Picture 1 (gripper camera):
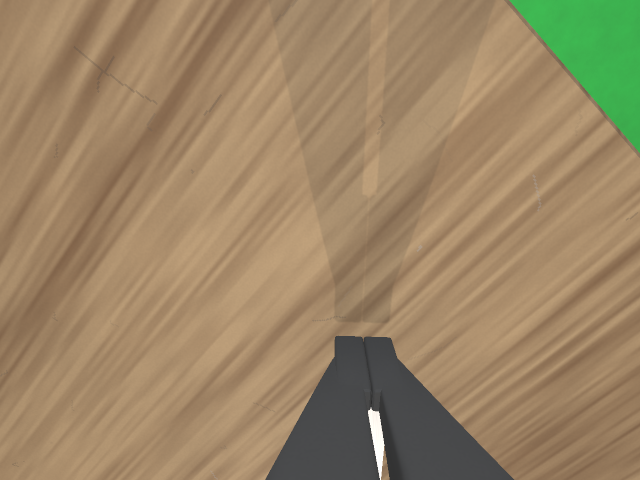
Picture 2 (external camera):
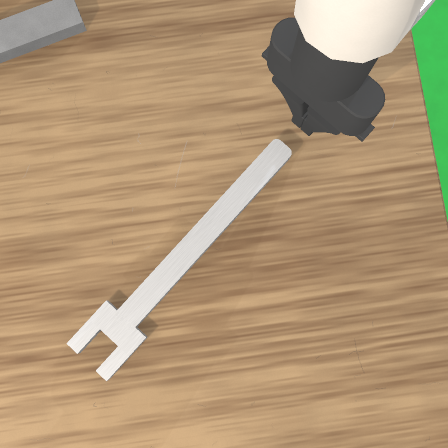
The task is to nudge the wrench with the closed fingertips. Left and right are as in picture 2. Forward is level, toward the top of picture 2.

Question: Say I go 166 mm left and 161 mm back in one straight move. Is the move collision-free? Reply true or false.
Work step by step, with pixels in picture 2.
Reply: Path of the gripper's tip: (302, 125) to (81, 335)
Height above the table: 6 mm to 6 mm
After 19 mm, a finger hits the wrench at (284, 144).
Answer: false
